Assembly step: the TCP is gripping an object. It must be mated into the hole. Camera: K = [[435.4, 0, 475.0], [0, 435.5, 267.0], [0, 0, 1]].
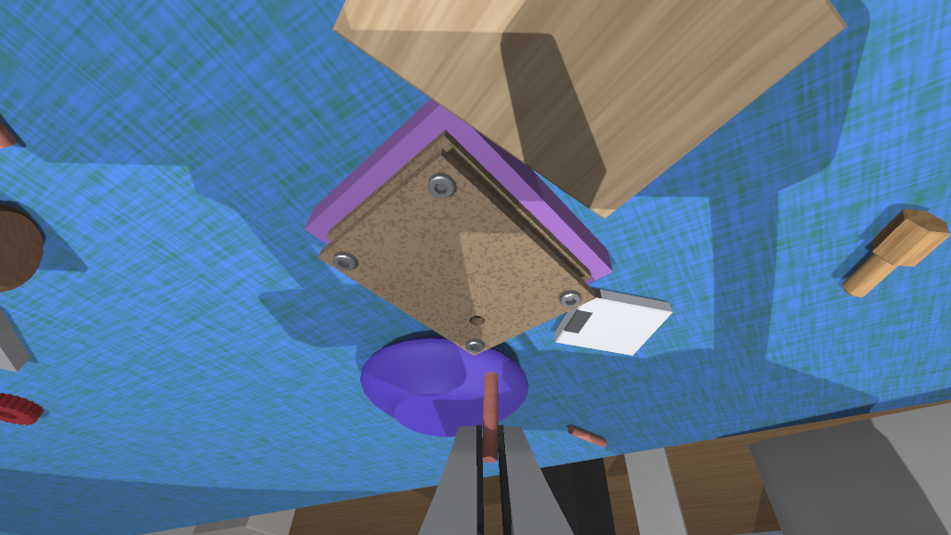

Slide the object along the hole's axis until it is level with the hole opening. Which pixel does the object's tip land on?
(491, 346)
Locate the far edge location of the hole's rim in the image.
(477, 325)
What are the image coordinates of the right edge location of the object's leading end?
(498, 375)
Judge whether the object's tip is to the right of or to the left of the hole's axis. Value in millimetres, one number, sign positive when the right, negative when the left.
5
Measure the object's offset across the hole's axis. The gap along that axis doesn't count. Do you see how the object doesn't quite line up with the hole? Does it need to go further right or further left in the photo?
It needs to go further left.
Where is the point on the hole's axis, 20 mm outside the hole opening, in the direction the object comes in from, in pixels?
(474, 375)
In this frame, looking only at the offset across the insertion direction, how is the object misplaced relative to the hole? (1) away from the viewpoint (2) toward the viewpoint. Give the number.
1
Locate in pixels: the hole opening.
(477, 320)
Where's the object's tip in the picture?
(491, 375)
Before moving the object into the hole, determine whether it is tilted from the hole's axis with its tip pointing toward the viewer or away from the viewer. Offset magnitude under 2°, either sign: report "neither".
neither
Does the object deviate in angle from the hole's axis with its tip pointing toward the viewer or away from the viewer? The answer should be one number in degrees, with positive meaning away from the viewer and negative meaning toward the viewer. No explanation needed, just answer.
-0.4
